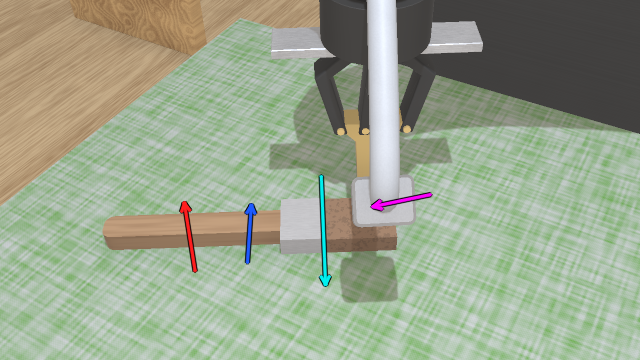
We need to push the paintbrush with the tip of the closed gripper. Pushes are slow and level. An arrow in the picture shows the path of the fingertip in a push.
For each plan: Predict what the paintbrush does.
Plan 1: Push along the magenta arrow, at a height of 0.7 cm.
It slides along with almost no turn.
